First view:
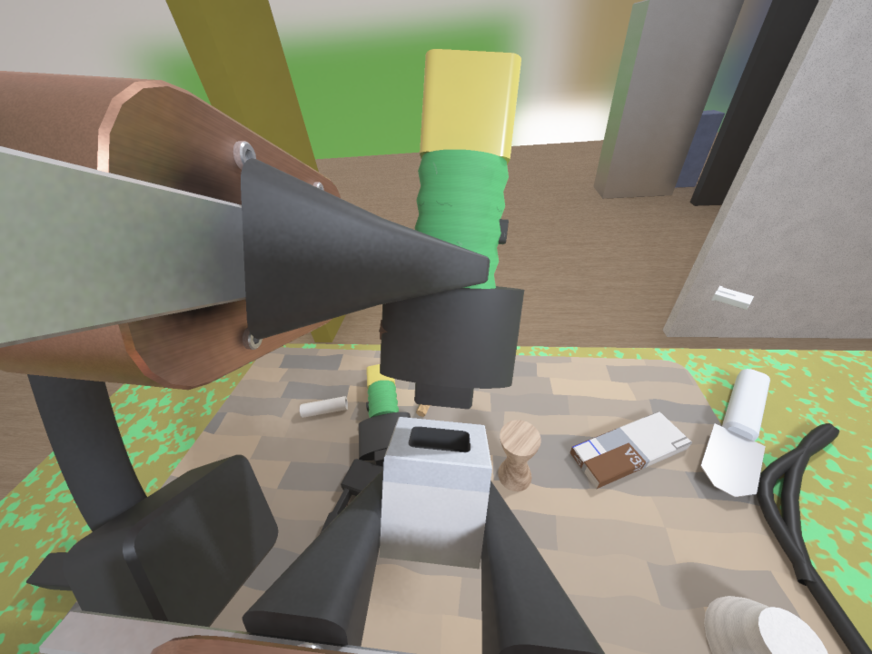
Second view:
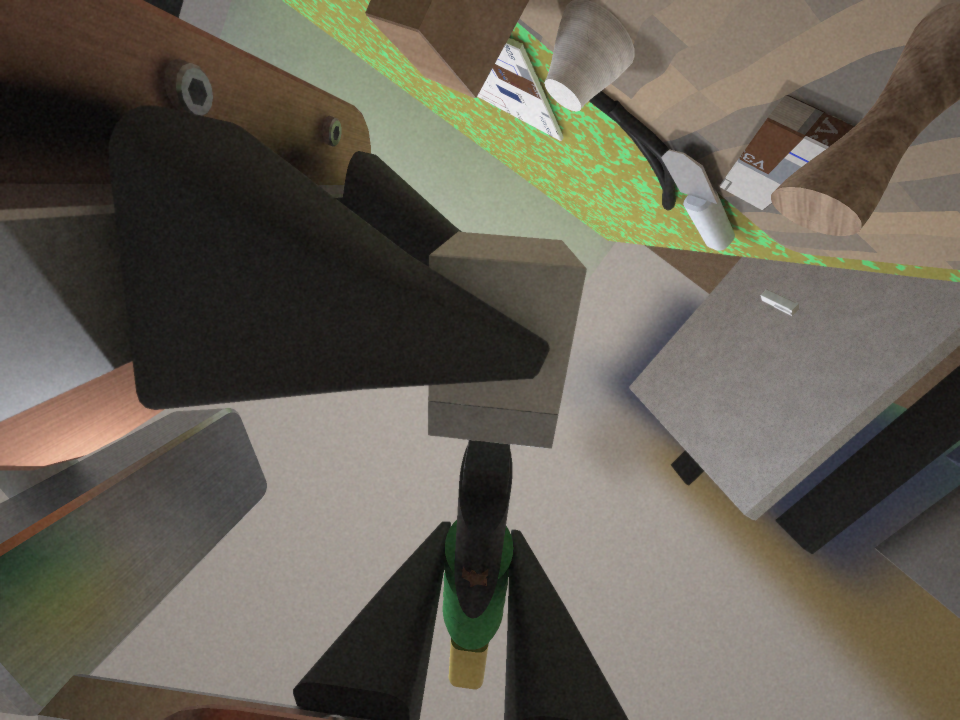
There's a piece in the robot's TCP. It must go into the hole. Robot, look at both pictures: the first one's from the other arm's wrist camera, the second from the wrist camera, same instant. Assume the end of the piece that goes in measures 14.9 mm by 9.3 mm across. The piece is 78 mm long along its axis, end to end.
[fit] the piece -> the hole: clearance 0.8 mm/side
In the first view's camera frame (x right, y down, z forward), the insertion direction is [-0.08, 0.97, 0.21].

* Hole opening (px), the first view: [439, 438]
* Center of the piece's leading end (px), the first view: [443, 399]
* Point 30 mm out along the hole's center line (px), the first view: [449, 332]
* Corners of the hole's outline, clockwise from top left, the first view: [412, 425], [469, 431], [471, 453], [407, 446]
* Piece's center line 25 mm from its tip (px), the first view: [451, 307]
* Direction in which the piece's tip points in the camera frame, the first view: [-0.08, 0.97, 0.21]
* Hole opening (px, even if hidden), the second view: [493, 401]
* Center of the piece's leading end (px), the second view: [488, 447]
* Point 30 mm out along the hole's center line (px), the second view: [482, 508]
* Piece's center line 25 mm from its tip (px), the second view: [480, 527]
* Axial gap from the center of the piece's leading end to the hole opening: 12 mm
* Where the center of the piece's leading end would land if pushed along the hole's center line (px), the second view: [493, 401]
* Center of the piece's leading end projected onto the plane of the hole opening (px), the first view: [439, 438]
